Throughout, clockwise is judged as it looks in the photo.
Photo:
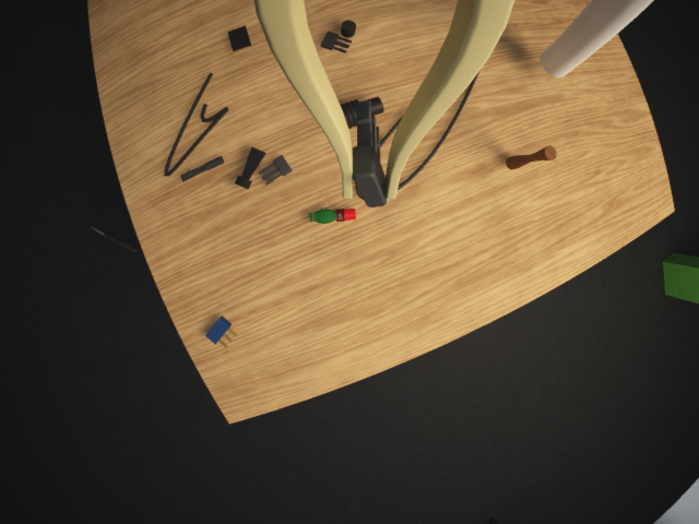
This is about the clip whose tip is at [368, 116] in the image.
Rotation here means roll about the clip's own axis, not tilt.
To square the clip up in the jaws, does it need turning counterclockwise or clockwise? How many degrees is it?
clockwise, 16°
